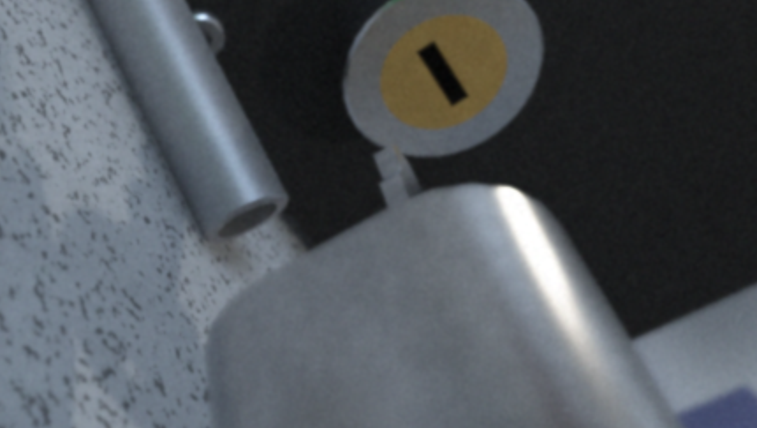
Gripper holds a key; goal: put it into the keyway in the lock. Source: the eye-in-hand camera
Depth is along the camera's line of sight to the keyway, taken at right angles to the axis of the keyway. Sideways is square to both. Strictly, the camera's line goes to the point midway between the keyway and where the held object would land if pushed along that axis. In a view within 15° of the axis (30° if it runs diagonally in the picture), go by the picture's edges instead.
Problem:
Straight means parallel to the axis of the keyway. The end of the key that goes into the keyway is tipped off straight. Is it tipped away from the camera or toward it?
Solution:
away
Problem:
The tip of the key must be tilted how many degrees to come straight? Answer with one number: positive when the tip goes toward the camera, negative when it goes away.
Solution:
+7°
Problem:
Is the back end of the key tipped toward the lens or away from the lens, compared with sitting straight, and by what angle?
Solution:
Toward the lens, 7°
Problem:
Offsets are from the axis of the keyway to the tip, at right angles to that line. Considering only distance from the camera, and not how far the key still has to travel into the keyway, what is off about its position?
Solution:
It is too close to the camera
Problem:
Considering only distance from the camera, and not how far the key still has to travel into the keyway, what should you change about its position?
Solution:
Move it farther from the camera
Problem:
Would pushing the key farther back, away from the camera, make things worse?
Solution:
No
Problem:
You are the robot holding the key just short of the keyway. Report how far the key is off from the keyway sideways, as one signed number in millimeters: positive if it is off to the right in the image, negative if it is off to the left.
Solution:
-8.3 mm
